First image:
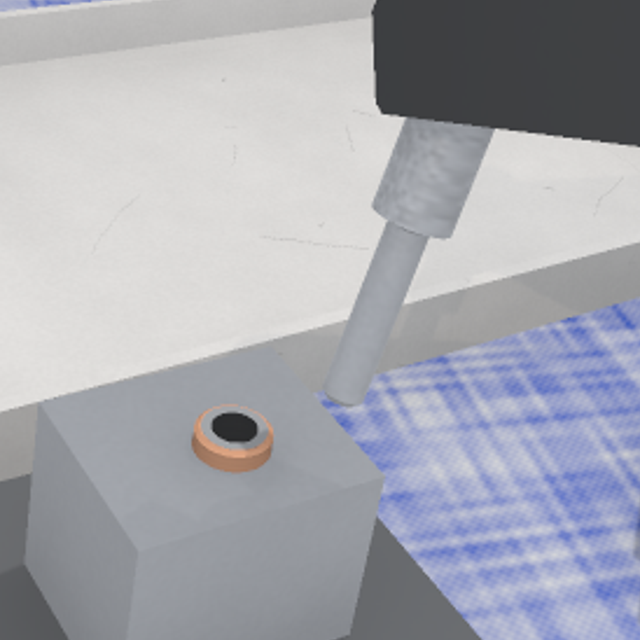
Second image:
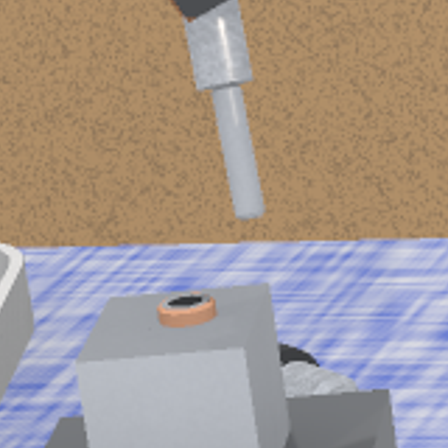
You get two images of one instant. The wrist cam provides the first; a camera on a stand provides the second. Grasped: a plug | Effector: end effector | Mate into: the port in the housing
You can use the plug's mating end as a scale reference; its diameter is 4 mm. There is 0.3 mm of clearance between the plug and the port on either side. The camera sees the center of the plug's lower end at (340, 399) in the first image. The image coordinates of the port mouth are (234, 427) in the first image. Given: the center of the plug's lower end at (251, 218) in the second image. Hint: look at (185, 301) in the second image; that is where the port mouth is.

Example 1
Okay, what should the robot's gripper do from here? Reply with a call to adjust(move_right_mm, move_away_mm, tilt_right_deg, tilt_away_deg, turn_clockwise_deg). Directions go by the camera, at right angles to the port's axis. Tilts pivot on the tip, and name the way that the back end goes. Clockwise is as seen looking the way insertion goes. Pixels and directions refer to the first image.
adjust(-9.2, 5.0, -10, -15, 0)
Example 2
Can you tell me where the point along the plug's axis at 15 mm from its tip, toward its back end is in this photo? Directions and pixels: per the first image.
(399, 250)
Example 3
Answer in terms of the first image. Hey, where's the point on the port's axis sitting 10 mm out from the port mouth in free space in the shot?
(248, 343)
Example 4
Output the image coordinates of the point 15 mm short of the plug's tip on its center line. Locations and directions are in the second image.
(229, 107)
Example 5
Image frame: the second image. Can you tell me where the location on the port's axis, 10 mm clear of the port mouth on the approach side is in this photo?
(174, 230)
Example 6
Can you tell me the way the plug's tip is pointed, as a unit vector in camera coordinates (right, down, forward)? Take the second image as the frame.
[0.19, 0.98, 0.02]
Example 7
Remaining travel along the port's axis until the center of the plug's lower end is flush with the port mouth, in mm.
9.4 mm
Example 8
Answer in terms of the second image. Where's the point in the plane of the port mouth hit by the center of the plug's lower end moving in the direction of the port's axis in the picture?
(260, 284)
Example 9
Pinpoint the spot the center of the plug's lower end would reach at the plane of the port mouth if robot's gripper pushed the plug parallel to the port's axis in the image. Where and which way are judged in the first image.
(324, 478)
